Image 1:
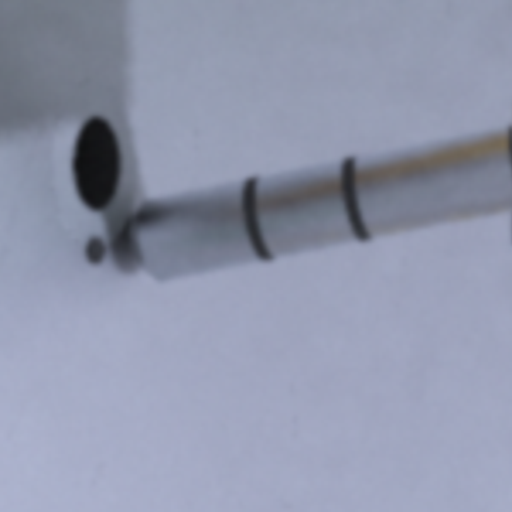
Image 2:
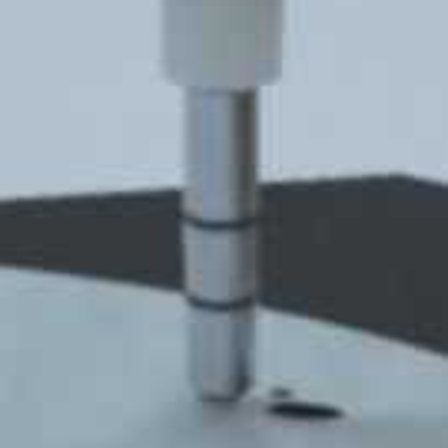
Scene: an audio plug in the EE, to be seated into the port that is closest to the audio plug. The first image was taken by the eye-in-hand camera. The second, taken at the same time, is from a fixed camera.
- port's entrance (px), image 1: (96, 163)
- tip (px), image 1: (142, 243)
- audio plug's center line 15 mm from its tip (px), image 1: (334, 203)
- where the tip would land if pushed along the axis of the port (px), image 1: (134, 243)
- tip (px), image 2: (221, 390)
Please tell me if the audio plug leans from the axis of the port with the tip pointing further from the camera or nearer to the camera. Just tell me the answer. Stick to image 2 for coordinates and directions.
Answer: further
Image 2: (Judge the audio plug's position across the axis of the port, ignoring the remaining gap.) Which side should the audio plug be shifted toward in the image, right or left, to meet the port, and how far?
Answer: Right, 7 mm
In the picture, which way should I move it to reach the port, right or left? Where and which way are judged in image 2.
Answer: right
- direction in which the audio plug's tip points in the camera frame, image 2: [-0.01, 0.93, 0.38]
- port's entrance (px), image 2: (305, 411)
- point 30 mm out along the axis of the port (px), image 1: (492, 159)
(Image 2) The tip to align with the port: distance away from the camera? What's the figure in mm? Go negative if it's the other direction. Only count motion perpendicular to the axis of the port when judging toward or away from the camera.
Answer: -3
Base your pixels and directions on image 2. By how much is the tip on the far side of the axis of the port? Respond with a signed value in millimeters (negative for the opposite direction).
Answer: +3
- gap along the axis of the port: 1 mm
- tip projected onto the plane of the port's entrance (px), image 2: (221, 397)
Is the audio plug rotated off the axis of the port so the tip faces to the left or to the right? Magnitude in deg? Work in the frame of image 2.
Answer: 3 degrees right
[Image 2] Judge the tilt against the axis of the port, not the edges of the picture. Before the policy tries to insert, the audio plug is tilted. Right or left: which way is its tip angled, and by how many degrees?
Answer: Right, 3 degrees
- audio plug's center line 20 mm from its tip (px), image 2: (221, 180)
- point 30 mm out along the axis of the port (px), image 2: (328, 71)
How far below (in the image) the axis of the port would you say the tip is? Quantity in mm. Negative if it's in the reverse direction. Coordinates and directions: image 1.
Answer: +6
